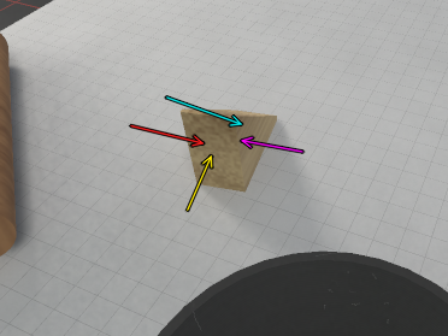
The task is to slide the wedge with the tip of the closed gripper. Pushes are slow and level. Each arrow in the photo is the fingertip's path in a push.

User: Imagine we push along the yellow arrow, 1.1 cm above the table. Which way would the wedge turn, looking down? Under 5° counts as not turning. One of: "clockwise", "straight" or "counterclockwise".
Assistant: clockwise
